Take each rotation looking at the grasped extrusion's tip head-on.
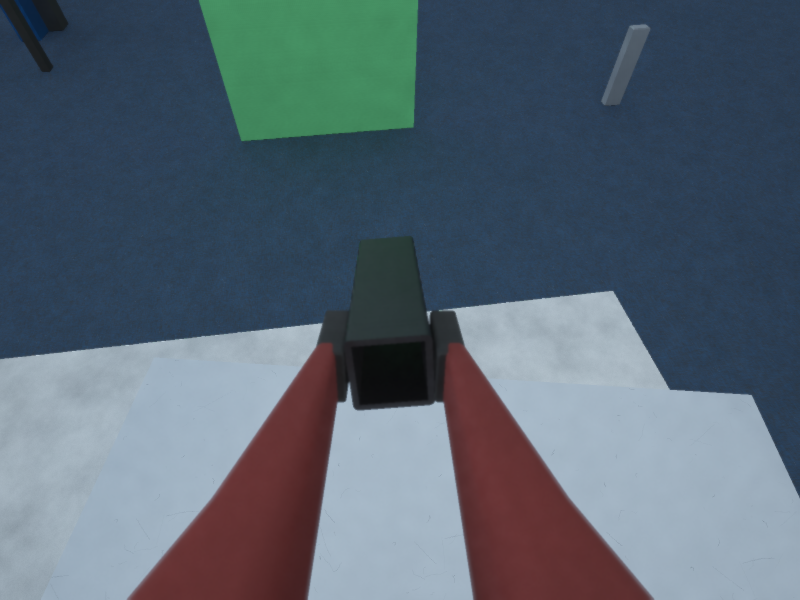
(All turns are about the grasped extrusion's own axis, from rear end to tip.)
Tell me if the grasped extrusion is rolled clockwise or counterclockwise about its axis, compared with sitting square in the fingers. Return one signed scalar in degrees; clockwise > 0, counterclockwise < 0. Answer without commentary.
5
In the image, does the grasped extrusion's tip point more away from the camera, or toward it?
Away
